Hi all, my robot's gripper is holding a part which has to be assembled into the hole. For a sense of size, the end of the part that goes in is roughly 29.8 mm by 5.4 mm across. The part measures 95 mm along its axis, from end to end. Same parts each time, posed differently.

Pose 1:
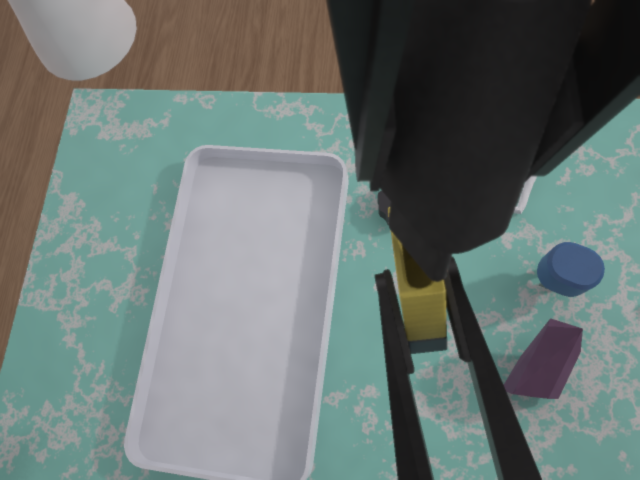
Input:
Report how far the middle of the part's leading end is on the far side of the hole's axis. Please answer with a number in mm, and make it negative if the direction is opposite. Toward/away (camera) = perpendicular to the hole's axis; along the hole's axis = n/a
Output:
-3.7
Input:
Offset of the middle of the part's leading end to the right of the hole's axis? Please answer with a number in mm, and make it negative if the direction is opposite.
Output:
+0.3
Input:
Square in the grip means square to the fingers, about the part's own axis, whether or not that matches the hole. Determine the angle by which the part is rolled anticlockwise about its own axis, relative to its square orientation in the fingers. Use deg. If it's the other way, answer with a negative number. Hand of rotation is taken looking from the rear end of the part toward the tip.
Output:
+26.3
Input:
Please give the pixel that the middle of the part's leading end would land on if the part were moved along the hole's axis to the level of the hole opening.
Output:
(416, 254)

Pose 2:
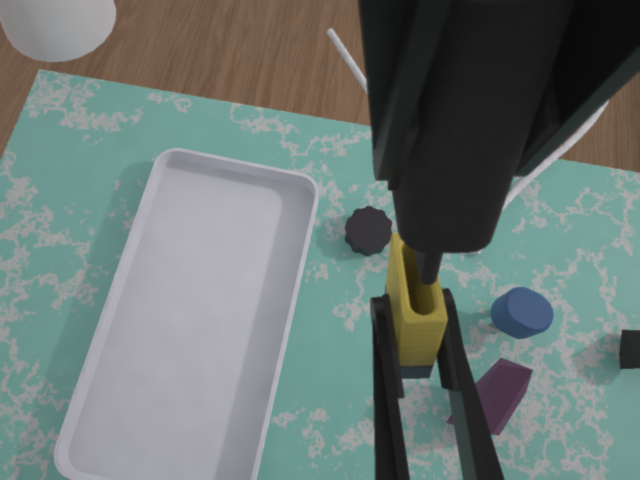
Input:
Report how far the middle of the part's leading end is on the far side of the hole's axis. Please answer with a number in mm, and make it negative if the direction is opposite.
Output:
0.0
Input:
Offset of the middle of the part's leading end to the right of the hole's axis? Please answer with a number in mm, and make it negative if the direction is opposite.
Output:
0.0
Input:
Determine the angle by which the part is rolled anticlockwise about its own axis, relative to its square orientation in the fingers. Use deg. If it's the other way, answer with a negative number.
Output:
0.0
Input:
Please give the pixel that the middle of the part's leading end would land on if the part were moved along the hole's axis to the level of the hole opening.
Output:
(417, 273)

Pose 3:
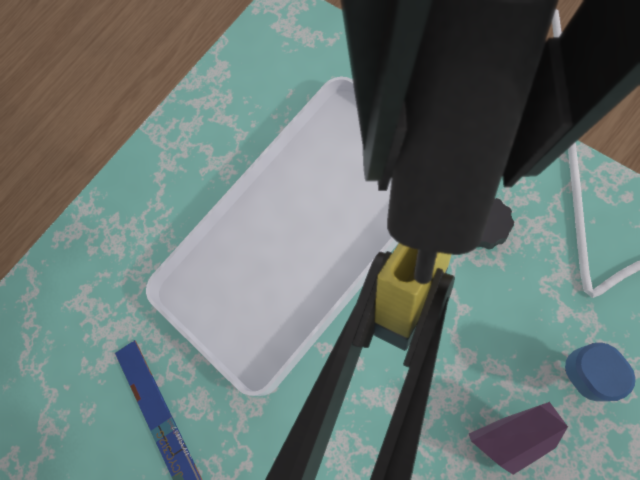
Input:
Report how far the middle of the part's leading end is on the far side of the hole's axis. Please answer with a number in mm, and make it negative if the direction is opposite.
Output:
-6.9
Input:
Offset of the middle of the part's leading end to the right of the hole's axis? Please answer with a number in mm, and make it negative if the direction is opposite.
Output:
+2.1
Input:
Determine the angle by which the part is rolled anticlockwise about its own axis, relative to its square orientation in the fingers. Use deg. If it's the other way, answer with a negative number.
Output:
-14.7
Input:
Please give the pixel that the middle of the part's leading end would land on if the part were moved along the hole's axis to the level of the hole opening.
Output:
(424, 261)

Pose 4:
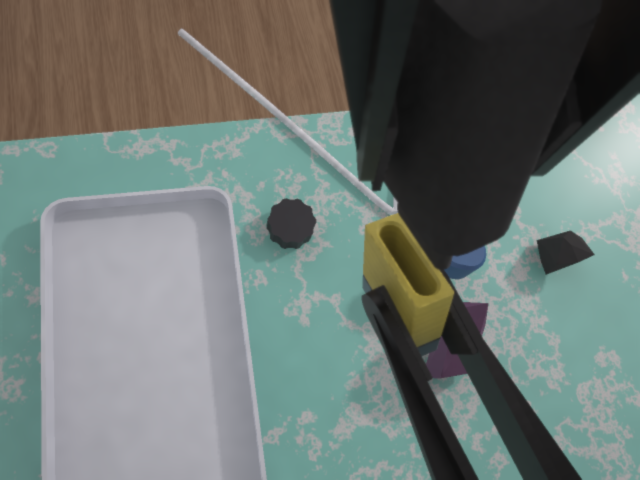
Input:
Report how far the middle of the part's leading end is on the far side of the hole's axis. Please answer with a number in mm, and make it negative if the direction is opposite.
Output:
+3.1
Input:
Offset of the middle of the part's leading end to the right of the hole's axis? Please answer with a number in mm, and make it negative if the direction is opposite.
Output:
+3.9
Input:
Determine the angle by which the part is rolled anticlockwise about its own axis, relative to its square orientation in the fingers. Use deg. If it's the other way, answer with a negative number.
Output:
+23.3
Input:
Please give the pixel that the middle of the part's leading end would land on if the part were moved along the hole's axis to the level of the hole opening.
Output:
(419, 251)

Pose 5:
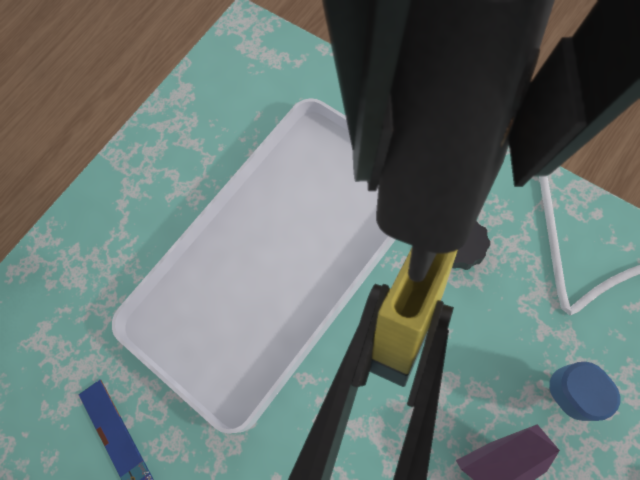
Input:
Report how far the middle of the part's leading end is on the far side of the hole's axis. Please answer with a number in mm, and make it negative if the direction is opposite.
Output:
+6.6
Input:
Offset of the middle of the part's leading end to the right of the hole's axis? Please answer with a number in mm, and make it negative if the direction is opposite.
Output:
+0.6
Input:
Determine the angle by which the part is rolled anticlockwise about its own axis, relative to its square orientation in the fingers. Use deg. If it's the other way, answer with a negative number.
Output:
-29.2
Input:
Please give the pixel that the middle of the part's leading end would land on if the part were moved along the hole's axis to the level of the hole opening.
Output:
(426, 262)

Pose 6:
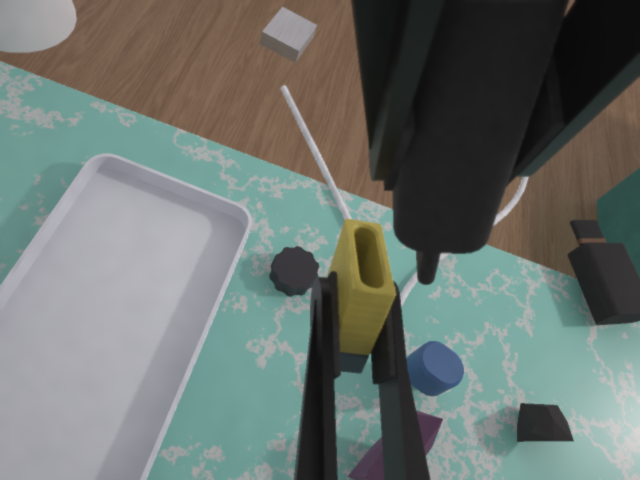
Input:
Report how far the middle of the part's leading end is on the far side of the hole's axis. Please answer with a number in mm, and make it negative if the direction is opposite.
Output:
-2.0
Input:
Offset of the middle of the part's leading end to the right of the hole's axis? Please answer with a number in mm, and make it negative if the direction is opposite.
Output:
+16.7
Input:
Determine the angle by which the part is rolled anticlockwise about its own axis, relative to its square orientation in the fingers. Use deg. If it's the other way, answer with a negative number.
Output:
-5.2
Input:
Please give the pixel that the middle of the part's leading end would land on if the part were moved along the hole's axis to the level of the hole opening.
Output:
(412, 274)
